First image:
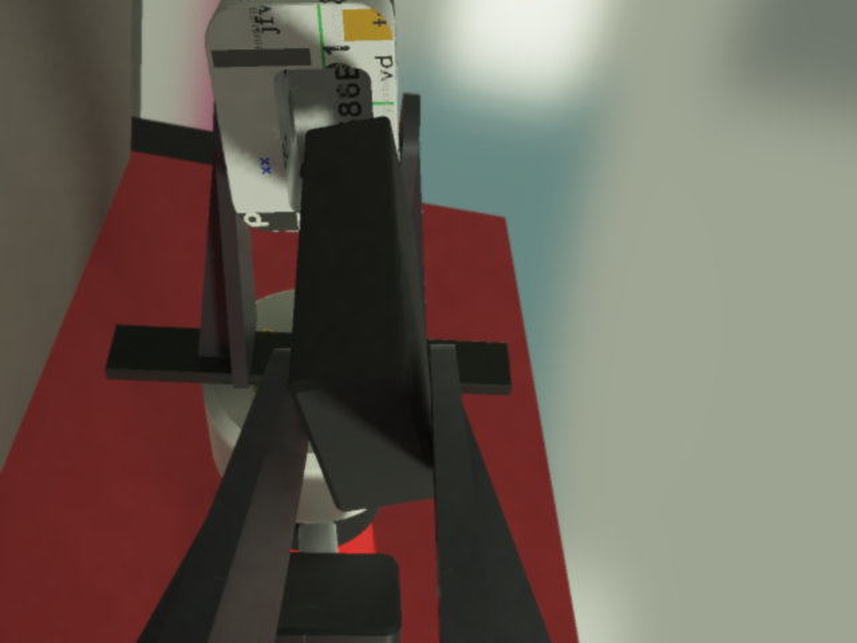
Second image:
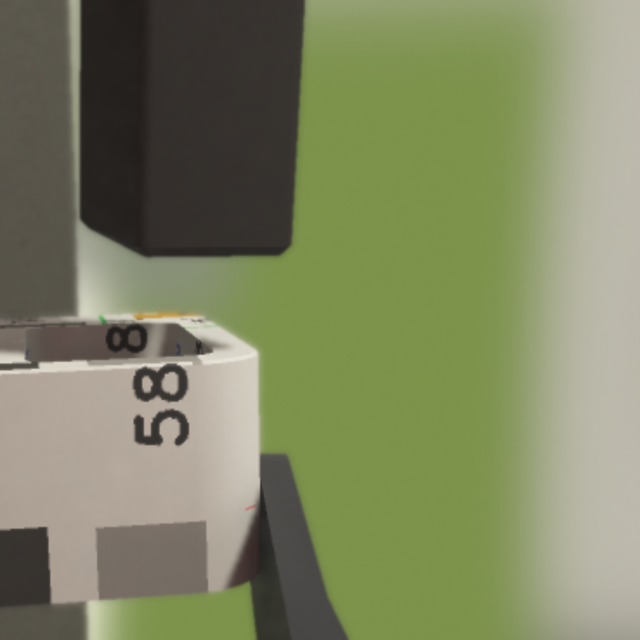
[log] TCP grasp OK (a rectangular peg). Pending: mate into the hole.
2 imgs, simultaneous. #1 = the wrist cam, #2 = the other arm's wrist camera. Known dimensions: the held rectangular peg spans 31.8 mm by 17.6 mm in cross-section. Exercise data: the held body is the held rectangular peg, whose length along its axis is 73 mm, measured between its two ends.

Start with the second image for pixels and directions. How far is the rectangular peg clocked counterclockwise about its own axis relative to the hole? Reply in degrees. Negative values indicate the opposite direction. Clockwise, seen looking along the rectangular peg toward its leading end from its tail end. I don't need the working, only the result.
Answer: +8.6

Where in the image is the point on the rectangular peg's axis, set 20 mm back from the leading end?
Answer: [180, 63]

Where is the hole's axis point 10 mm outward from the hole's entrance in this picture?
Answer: [107, 257]

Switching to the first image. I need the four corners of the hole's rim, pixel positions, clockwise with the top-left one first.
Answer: [271, 69], [370, 67], [379, 212], [290, 214]

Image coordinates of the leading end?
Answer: [362, 184]

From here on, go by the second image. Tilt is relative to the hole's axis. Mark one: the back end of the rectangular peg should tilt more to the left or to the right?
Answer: left

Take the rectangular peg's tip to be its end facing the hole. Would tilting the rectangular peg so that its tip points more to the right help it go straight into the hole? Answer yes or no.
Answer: yes

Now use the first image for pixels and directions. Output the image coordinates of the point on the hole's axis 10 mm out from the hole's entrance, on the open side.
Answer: [325, 166]

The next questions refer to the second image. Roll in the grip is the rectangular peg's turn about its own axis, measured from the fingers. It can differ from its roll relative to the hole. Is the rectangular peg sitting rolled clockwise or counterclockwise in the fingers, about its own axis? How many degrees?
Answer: counterclockwise, 8.5°

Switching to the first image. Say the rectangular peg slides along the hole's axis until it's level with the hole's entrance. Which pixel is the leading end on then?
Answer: [364, 159]

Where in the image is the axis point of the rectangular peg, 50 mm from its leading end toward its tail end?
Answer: [367, 345]

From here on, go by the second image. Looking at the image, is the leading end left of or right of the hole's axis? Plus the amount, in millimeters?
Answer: right, 8.3 mm

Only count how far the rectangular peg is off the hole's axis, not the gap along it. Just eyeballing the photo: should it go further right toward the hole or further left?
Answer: It should go further left.

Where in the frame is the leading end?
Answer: [175, 241]

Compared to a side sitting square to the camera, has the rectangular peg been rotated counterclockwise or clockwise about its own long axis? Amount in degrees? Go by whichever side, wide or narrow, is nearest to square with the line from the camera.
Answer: counterclockwise, 16.3°

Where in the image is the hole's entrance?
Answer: [110, 339]

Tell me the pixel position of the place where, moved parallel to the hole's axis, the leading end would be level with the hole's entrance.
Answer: [178, 340]

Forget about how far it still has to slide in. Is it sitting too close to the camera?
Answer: Yes

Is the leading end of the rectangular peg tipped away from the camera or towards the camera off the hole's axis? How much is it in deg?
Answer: away, 4.4°

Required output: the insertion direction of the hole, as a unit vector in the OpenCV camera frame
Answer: [0.03, 0.98, 0.19]

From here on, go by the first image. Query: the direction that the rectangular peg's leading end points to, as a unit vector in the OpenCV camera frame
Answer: [-0.07, -0.67, 0.74]

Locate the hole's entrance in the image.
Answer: [328, 145]
